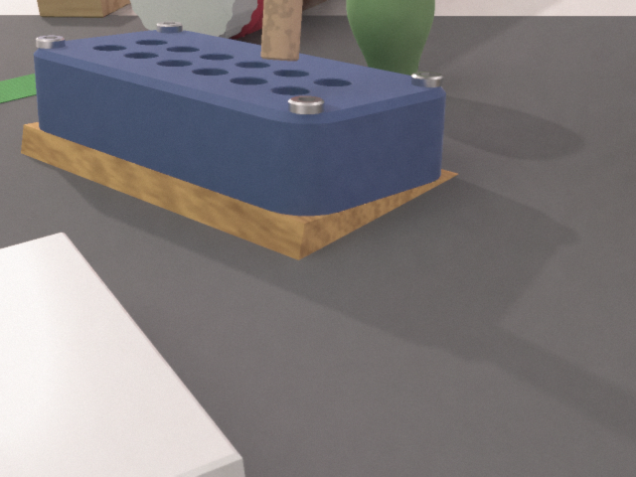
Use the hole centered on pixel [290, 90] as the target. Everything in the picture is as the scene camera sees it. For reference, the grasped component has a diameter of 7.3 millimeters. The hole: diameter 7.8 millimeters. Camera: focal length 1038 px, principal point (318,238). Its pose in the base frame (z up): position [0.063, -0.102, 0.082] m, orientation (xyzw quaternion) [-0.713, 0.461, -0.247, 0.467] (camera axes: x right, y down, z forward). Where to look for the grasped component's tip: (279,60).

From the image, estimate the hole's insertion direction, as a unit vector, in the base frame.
[-0.14, 0.04, -0.99]
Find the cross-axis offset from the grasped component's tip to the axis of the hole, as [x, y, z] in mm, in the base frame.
[4.3, -0.1, -0.6]
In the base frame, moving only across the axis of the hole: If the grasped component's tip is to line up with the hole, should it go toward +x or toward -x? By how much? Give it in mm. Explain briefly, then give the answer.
Move to the right ≈ 2.2 mm, along [0.47, -0.87, -0.10]
Move further from the camera ≈ 3.7 mm, along [0.87, 0.48, -0.10]
x: 2.2 × 0.47 + 3.7 × 0.87 = 4.3 mm
Final answer: +x, 4.3 mm
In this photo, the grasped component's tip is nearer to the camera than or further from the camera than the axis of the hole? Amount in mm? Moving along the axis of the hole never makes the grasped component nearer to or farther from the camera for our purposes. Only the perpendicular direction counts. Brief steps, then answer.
Leading end at (279,60), hole at (290,90)
Gap along the axis ≈ 6.7 mm
Pushed straight in, it lands at (279,94)
Its miss has a component of 4.2 px nearer to the camera
Scale that way ≈ 1.12 px/mm
Offset = 4.2 / 1.12 = 3.8 mm
Final answer: Nearer, 3.8 mm
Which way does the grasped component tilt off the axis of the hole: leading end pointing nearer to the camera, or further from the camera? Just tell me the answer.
Nearer
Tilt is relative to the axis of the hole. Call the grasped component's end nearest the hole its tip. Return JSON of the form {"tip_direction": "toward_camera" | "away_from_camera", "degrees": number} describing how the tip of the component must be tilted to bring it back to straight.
{"tip_direction": "away_from_camera", "degrees": 10}
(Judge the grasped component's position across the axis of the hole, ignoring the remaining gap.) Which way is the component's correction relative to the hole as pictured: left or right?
Right
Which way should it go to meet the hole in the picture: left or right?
Right
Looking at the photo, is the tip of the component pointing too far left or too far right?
It's pointing too far left.
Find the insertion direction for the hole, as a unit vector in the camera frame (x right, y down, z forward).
[-0.02, 0.94, 0.35]
